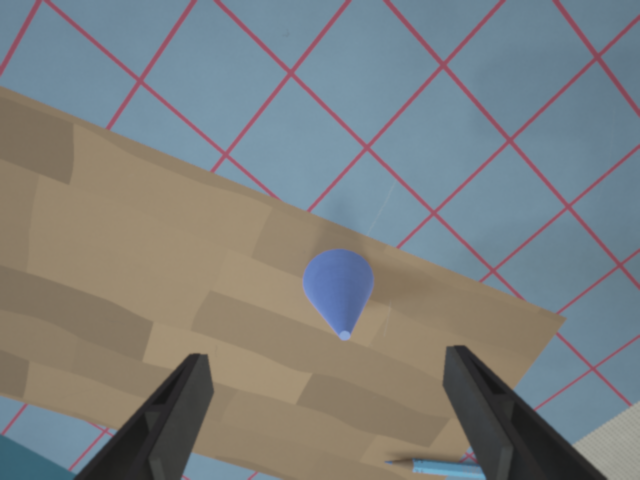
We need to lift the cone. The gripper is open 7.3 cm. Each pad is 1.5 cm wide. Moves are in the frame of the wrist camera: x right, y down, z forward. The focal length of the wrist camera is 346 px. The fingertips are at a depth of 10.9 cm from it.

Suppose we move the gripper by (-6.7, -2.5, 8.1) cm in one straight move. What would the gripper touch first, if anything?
Nothing
